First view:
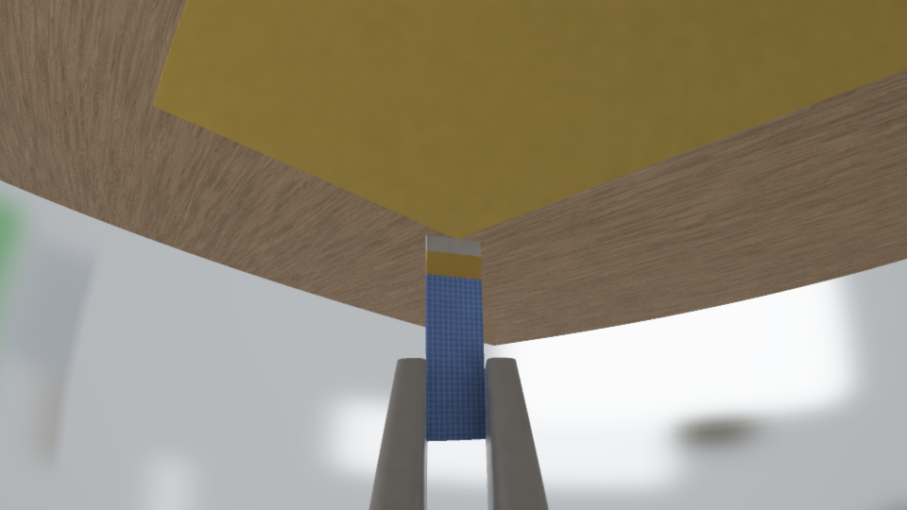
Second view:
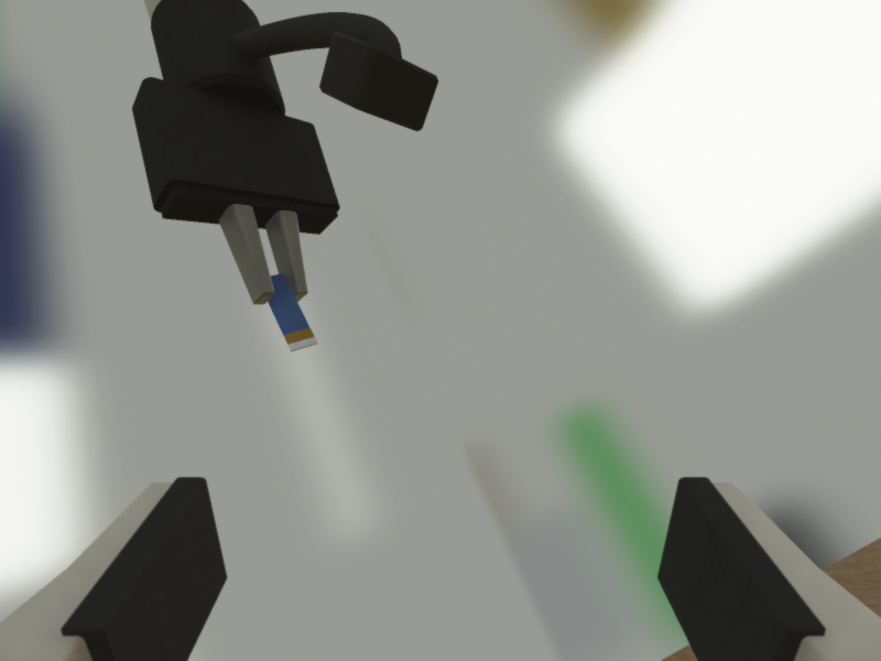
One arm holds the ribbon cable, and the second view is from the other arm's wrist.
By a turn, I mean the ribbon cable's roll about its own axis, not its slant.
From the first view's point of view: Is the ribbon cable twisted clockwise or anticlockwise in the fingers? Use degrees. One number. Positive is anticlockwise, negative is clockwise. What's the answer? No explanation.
-20
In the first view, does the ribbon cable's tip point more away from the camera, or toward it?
Away
